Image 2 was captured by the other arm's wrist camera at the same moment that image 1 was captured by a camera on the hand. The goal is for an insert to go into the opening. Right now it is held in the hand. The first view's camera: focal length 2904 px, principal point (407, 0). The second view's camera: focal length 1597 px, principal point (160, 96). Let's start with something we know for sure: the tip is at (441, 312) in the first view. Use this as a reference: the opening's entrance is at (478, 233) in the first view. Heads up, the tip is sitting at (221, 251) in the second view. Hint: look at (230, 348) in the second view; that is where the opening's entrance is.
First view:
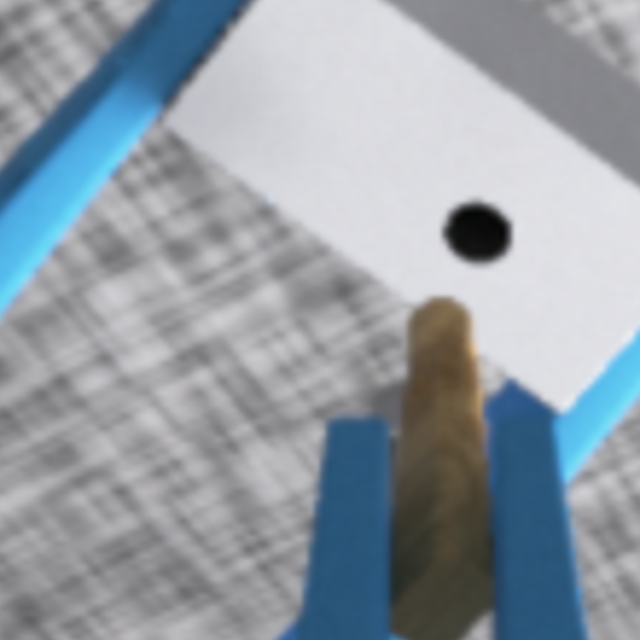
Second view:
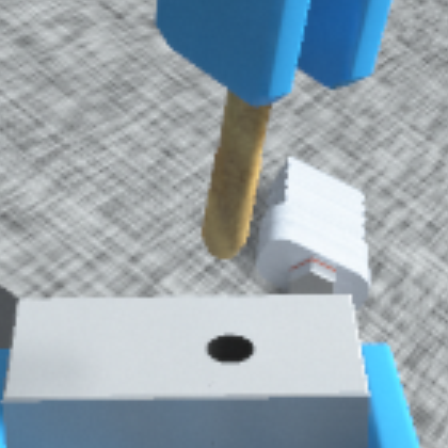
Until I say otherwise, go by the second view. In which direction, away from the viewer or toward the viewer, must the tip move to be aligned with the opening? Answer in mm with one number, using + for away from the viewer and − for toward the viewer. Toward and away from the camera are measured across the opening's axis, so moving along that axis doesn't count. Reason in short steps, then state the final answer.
The second view: tip at (221, 251), opening at (230, 348)
The first view: tip at (441, 312), opening at (478, 233)
Let g be the gap along the axis, d the offset away from the second view's camera, and s the offset to the right in the second view
s ≈ -0.8 mm
In the second view it looks 8.9 mm out along the axis: 0.81 g + 0.58 d = 8.9
In the first view it looks 5.4 mm out along the axis: 0.45 g - 0.8 d + 0.39 s = 5.4
Solving: g = 11.5 mm, d = -0.7 mm
Answer: 0.7

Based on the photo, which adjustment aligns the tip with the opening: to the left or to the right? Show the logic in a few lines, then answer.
Tip at (221, 251), opening at (230, 348)
Gap along the axis ≈ 11.5 mm
Pushed straight in, it lands at (221, 352)
Its miss has a component of 8.8 px to the left
Scale that way ≈ 10.38 px/mm
Offset = 8.8 / 10.38 = 0.8 mm
Answer: right

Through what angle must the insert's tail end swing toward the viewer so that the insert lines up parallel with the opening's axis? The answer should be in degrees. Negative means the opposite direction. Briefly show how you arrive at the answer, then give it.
Tip at (221, 251)
10 mm back along its center line: (238, 158)
If it were straight, that would be at (220, 157)
The difference has a component of 0.0 px away from the viewer
At about 5.38 px/mm, that's 0.0 / 5.38 = 0.0 mm
Its tail end leans asin(0.0 / 10) = 0° that way
Answer: 0

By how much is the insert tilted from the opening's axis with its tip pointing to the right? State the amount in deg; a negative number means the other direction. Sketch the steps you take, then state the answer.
Tip at (221, 251)
10 mm back along its center line: (238, 158)
If it were straight, that would be at (220, 157)
The difference has a component of 17.4 px to the right
At about 11.1 px/mm, that's 17.4 / 11.1 = 1.6 mm
Its tail end leans asin(1.6 / 10) = 9° that way, so its tip points to the left
Answer: -9
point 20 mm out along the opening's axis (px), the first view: (441, 379)
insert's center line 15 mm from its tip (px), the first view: (441, 454)
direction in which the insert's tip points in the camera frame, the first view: [0.01, -0.46, 0.89]
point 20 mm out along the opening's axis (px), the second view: (230, 168)
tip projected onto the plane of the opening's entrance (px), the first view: (462, 232)
